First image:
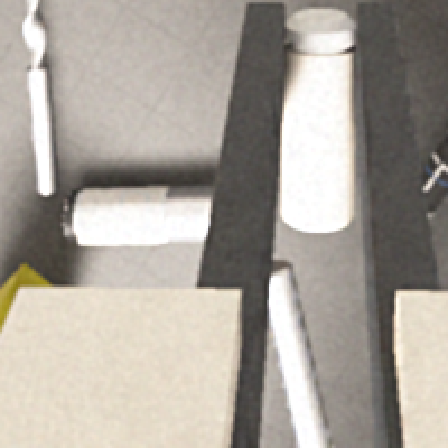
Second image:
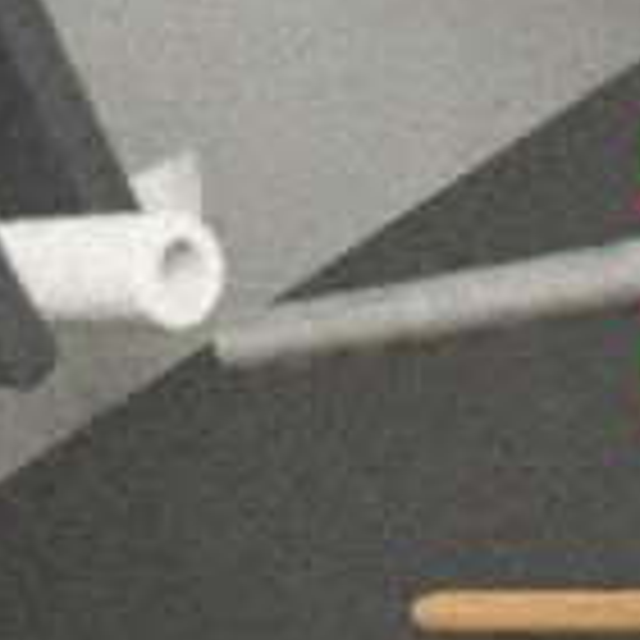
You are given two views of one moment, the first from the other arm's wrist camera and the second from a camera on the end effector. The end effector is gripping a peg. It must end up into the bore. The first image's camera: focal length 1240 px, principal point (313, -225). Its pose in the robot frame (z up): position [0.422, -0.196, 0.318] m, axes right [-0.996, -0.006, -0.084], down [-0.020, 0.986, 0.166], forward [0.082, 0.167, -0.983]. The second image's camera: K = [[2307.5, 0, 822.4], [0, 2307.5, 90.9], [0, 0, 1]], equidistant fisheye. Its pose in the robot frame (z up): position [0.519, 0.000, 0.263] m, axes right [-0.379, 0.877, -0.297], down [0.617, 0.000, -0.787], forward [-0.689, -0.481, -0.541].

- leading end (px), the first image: (274, 266)
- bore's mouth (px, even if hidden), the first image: (317, 217)
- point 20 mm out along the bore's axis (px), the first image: (315, 376)
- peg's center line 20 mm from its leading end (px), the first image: (308, 417)
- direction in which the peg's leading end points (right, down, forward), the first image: [-0.21, -0.97, -0.08]
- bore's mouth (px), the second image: (182, 270)
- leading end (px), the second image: (230, 345)
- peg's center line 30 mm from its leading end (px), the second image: (609, 280)
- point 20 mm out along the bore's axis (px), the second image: (381, 262)
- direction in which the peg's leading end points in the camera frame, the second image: [-0.92, 0.19, 0.35]
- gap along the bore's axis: 0.8 cm
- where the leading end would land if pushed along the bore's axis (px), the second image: (159, 346)
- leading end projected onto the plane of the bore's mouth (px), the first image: (275, 206)

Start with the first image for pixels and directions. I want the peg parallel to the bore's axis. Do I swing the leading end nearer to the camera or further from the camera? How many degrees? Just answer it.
further, 1°

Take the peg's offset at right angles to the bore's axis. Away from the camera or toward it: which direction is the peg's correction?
Toward the camera.

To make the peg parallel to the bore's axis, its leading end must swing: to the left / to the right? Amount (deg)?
right, 13°

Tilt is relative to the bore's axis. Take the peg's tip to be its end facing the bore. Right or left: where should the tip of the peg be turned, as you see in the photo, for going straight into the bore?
right

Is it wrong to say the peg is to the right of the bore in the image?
Yes

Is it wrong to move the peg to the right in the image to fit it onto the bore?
No

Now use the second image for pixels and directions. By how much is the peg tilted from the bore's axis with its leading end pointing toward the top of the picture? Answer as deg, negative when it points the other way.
-7

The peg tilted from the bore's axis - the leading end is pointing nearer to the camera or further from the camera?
nearer

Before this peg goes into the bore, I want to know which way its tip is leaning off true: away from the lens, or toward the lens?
Toward the lens
